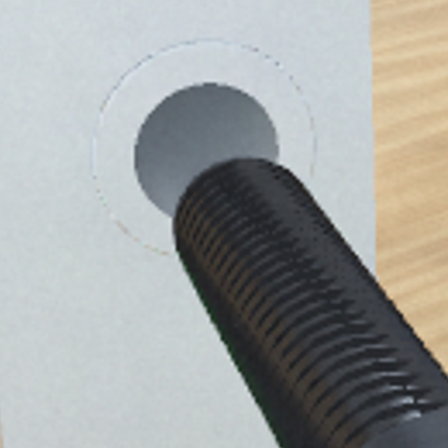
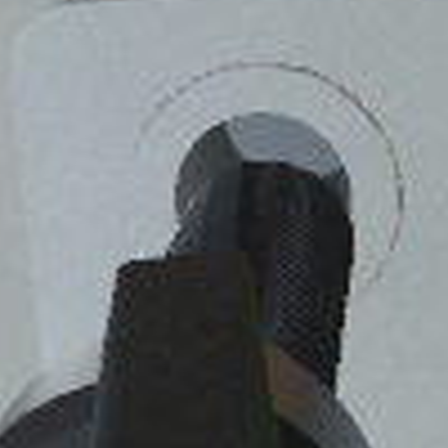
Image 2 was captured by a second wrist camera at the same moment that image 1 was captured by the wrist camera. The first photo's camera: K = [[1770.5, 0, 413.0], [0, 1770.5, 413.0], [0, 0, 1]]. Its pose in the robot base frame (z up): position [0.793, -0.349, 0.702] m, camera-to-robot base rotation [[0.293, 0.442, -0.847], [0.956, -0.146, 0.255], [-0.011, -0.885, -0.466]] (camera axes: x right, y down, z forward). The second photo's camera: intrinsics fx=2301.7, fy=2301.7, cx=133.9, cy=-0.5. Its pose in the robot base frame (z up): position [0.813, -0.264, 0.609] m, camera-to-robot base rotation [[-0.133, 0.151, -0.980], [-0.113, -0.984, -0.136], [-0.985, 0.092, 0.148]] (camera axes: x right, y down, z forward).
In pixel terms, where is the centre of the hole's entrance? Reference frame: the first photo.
(207, 155)

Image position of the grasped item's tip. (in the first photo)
(241, 222)

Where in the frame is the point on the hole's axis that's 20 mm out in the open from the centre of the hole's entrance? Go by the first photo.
(246, 213)

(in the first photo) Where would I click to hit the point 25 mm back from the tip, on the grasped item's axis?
(299, 312)

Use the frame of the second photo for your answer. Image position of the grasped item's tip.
(267, 243)

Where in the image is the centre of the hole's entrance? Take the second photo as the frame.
(262, 200)

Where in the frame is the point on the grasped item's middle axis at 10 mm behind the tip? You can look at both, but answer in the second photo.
(258, 271)

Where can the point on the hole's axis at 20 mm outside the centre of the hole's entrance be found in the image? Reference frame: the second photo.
(244, 249)

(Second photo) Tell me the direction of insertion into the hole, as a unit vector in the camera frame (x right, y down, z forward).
[0.13, -0.13, 0.98]

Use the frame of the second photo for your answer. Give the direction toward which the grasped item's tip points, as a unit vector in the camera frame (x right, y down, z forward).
[0.13, -0.13, 0.98]

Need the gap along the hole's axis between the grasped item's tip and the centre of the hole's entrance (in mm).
17.7

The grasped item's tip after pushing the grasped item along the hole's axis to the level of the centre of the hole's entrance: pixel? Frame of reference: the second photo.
(281, 200)

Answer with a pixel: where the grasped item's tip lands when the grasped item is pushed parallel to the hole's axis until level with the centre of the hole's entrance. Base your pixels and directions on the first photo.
(206, 169)

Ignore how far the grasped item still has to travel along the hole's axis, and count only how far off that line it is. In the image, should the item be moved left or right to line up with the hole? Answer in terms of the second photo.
Left

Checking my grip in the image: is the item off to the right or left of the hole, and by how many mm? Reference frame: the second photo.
Right, 1.8 mm

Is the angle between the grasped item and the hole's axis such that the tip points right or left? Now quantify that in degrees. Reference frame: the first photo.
0°

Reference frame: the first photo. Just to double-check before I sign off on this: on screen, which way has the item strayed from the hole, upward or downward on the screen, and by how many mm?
Downward, 1.8 mm

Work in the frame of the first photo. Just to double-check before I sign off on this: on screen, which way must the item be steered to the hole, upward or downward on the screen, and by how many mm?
Upward, 1.8 mm
